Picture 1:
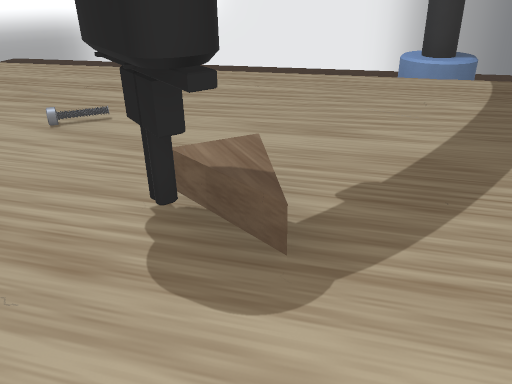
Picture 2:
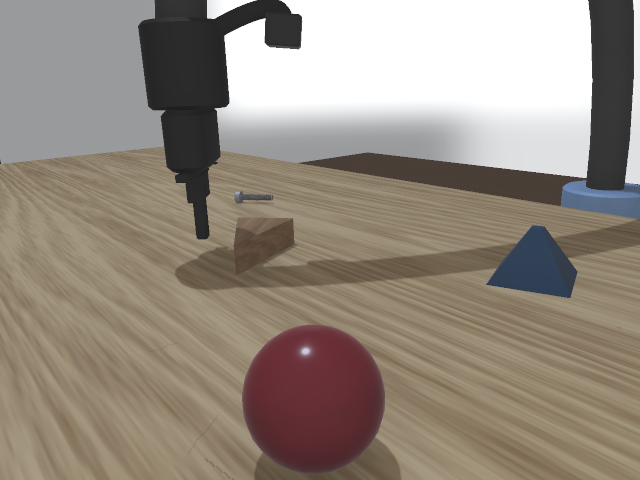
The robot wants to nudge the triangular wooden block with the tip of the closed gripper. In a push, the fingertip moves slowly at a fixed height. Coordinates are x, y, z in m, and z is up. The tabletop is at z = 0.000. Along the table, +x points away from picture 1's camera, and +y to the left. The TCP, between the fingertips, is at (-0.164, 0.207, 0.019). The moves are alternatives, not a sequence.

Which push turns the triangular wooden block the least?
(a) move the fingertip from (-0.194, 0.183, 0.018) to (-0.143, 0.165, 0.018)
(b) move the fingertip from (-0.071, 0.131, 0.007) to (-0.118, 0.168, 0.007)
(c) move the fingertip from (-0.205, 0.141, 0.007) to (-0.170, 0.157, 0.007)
(c)

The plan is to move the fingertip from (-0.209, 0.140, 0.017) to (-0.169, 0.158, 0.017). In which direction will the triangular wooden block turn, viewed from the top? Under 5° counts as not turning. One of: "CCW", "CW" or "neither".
neither

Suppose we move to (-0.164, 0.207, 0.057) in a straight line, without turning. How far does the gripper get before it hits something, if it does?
All the way
